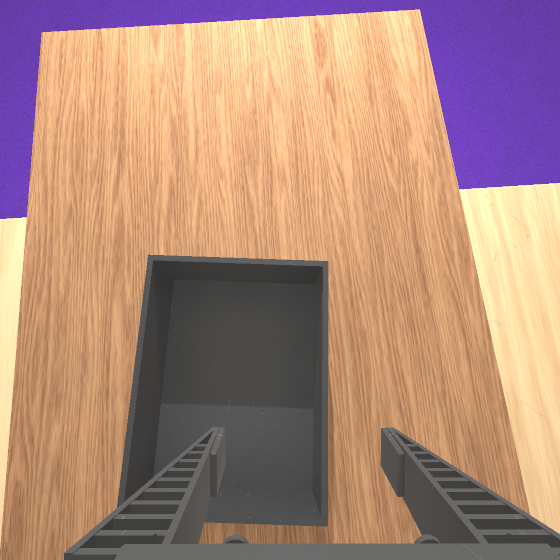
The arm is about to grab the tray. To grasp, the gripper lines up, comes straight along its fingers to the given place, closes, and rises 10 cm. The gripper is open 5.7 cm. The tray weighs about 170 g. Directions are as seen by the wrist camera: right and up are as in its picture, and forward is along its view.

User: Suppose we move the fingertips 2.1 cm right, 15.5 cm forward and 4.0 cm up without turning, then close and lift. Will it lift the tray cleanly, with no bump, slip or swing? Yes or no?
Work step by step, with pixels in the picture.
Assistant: Open fingertips: (280, 307) and (353, 307)
Their height above the table: 2.3 cm
Way in: clear.
The fingers overlap it by 3.7 cm from their tips.
Width at the pads: 0.3 cm
Once gripped, the pads press on it head-on.
Weight: about 170 g
Center of mass: (236, 378)
The pads can hold that.
Answer: Yes
